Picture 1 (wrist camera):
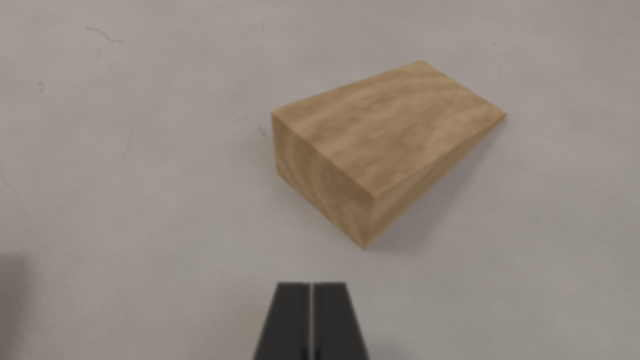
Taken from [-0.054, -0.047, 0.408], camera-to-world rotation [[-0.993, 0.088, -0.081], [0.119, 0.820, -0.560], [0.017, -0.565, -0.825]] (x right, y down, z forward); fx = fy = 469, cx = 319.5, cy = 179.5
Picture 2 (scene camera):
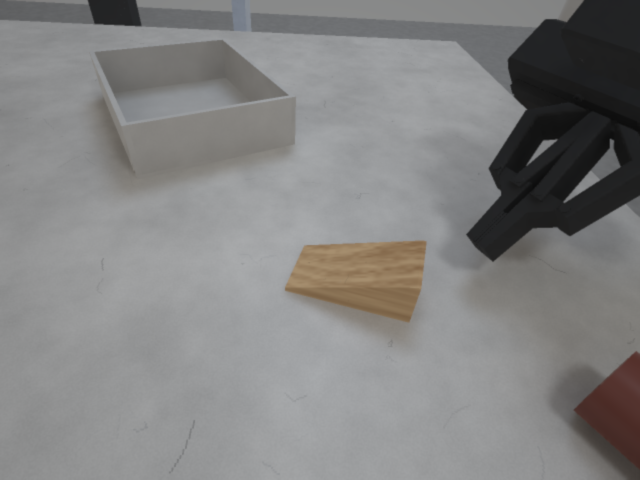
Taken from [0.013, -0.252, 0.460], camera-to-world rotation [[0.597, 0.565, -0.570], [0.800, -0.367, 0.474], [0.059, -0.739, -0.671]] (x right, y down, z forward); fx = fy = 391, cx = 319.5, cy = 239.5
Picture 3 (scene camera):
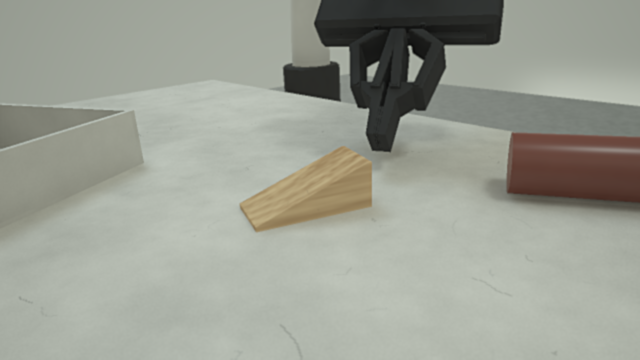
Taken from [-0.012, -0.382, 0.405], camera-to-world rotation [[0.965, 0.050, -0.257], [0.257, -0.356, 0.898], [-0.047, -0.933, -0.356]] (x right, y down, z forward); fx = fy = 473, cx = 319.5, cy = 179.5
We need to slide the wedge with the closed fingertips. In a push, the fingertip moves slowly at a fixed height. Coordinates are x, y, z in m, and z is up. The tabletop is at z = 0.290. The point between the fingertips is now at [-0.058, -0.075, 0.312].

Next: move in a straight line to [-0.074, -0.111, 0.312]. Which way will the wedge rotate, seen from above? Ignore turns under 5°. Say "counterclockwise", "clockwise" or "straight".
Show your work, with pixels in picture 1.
The push goes from [311, 335] to [362, 181].
In picture 1, it goes mostly up.
The center of mass is at [380, 142]. Projected to the push's height, it's at [385, 114].
The push's line passes through the center of mass.
Pushing up, through the center of mass, slides it with almost no turn.
Answer: straight
